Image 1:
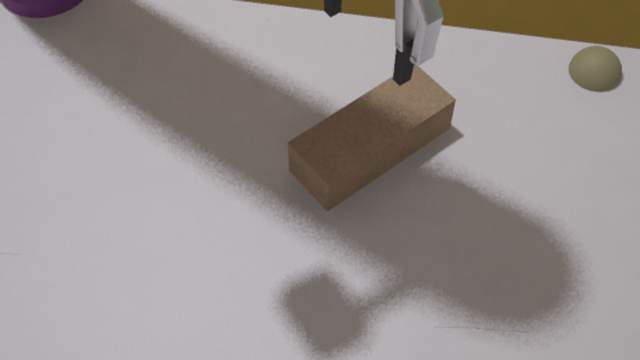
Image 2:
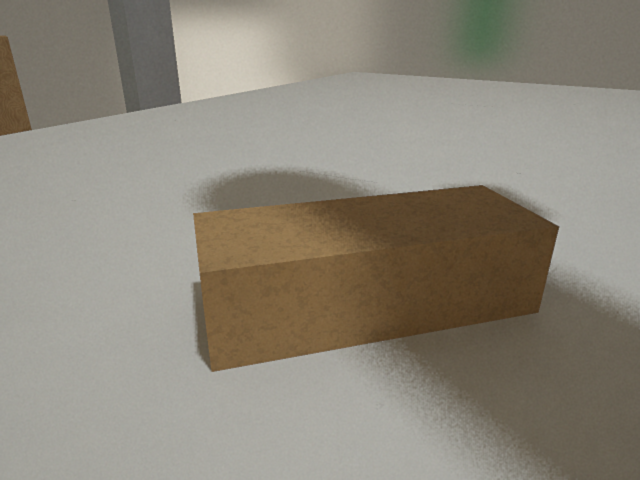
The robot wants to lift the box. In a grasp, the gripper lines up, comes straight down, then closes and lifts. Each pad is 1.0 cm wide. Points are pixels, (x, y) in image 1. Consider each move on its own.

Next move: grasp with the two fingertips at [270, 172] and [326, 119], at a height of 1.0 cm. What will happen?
A finger catches its edge, and pushes it aside.

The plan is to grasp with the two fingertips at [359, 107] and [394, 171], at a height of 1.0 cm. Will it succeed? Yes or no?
Yes

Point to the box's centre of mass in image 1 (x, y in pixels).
[372, 135]

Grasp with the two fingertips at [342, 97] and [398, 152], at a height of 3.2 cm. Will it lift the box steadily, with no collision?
Yes.

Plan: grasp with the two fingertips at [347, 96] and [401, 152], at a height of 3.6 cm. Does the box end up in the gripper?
Yes.

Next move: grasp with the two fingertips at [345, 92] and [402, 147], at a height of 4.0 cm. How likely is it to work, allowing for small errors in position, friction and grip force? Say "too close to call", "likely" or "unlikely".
too close to call

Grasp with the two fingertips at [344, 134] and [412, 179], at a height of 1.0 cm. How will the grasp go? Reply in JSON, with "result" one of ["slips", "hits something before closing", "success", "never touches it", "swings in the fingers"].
{"result": "hits something before closing"}

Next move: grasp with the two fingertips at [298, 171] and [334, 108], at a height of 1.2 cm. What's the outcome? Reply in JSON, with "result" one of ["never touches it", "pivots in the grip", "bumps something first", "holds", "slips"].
{"result": "bumps something first"}

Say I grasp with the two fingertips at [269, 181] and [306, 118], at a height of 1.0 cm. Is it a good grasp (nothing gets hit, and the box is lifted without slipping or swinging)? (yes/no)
no

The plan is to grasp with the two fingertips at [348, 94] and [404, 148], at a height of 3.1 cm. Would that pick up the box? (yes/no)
yes

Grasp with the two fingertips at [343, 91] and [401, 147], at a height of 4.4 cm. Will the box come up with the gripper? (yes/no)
no

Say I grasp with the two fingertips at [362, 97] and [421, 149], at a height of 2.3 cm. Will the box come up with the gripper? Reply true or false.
true

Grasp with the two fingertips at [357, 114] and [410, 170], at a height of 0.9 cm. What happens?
It's held firmly, and lifts cleanly.
